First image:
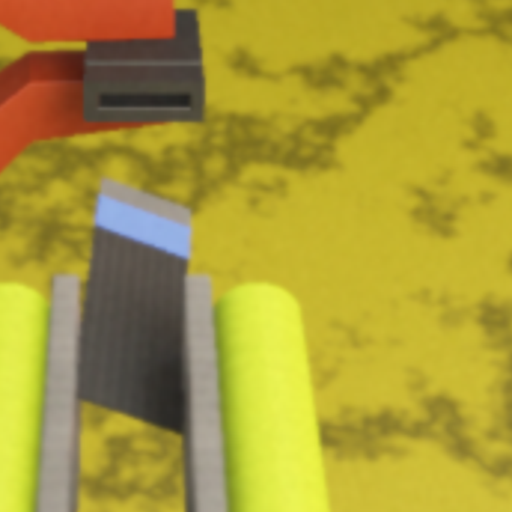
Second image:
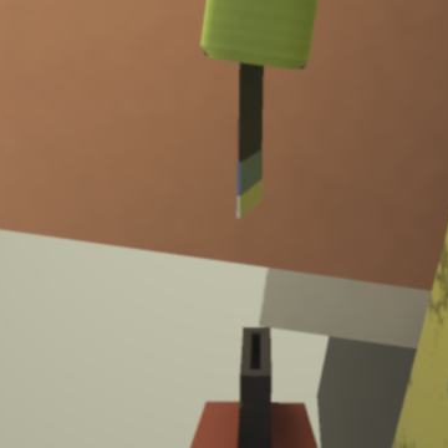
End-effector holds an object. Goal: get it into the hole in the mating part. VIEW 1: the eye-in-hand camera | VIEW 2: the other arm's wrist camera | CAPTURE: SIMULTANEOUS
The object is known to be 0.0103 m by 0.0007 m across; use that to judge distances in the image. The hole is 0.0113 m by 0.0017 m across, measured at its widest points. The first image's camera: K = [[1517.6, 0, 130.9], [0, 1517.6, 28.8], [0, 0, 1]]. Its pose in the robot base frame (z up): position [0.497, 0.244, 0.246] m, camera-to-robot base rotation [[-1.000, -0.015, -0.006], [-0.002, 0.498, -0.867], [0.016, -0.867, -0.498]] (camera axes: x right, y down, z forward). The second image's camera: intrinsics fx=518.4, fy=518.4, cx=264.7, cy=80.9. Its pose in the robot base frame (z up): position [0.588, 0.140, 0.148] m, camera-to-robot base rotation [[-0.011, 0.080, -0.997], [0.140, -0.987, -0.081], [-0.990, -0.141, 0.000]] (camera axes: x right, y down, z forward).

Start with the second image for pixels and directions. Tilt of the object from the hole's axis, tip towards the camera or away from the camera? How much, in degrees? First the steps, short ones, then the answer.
Tip at (249, 208)
20 mm back along its center line: (251, 101)
If it were straight, that would be at (251, 100)
The difference has a component of 0.7 px towards the camera
At about 0.66 px/mm, that's 0.7 / 0.66 = 1.1 mm
Its back end leans asin(1.1 / 20) = 3° that way, so its tip points away from the camera
So: Away, 3°
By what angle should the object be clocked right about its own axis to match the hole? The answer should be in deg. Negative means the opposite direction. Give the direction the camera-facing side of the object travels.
+21
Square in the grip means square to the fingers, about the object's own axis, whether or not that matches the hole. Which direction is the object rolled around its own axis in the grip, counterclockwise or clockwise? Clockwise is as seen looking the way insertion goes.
Clockwise
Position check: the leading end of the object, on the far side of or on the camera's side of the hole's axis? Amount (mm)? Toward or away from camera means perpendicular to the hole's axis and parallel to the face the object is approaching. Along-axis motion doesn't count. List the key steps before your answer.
The second image: tip at (249, 208), hole at (256, 349)
The first image: tip at (145, 195), hole at (144, 101)
Let g be the gap along the axis, d the offset away from the second image's camera, and s the offset to the right in the second image
s ≈ -1.7 mm
In the second image it looks 23.2 mm out along the axis: 0.85 g + 0.53 d = 23.2
In the first image it looks 0.0 mm across the axis (right is positive): 1.0 d - 0.01 s = 0.0
Solving: g = 27.3 mm, d = 0.0 mm
So: 0.0 mm
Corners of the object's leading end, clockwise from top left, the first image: (102, 177), (190, 209), (188, 214), (100, 182)
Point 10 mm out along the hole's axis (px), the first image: (144, 137)
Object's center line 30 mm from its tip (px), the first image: (132, 356)
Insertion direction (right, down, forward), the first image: [0.00, -0.39, 0.92]
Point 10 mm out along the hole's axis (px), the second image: (257, 298)
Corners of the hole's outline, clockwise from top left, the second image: (252, 332), (260, 332), (260, 368), (251, 368)
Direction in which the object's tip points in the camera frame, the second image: [-0.02, 0.99, 0.13]
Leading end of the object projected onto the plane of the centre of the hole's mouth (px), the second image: (247, 349)
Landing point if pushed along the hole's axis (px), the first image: (143, 89)
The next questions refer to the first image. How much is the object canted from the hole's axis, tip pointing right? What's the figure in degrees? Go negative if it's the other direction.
+3
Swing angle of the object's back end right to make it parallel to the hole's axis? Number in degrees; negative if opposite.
+3
